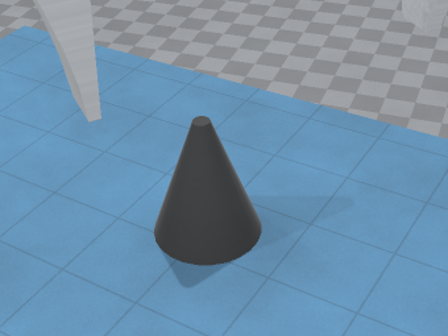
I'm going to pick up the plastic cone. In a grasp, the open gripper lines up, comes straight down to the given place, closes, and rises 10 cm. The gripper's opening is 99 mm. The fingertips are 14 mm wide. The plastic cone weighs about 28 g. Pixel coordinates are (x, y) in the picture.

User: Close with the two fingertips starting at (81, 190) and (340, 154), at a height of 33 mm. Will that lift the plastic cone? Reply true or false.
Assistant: true
